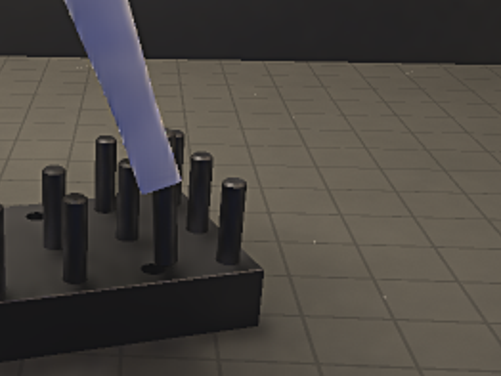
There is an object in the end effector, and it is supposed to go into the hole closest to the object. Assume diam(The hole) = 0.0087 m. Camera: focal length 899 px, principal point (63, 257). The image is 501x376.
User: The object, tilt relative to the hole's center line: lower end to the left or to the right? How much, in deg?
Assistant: right, 3.8°
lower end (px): (165, 263)
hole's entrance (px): (152, 269)
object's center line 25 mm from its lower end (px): (164, 196)
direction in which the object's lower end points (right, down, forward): [0.07, 0.91, 0.42]
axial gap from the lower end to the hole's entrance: 2.1 mm
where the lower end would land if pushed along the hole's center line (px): (165, 268)
